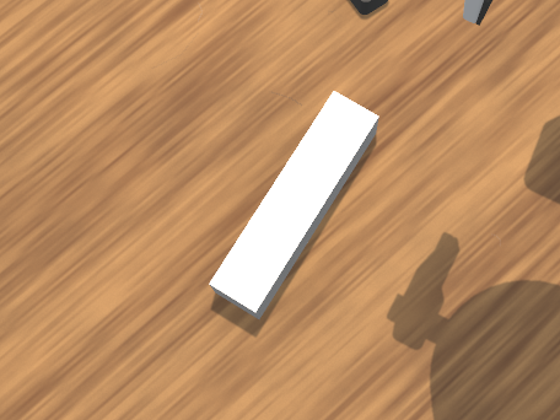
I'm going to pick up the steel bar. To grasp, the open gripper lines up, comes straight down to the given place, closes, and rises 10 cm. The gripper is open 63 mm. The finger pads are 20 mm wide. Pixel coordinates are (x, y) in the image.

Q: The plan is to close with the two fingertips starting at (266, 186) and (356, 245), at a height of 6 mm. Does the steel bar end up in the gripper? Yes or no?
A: Yes
